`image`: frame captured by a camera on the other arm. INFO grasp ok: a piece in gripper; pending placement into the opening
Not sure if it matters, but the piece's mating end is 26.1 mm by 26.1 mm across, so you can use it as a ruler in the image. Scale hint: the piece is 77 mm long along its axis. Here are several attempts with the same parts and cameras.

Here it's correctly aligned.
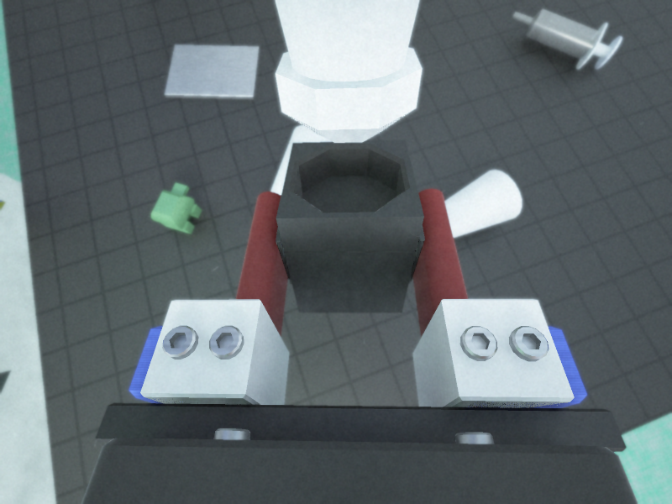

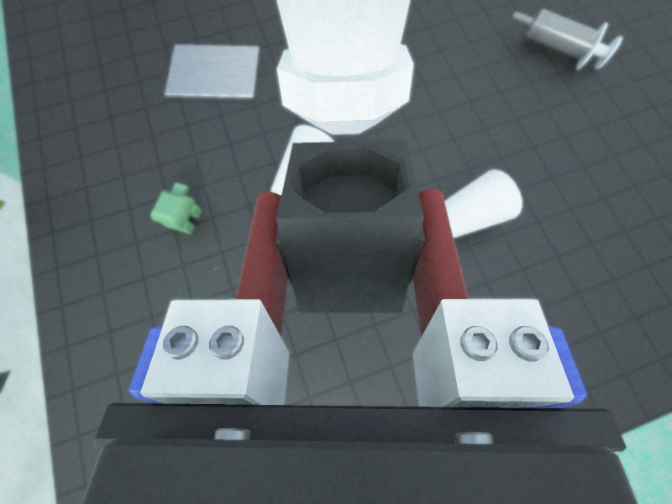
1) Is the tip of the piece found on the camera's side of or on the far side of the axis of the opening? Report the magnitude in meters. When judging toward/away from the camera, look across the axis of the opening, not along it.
Far side, 0.005 m

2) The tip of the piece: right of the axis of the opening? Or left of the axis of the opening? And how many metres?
Left, 0.001 m
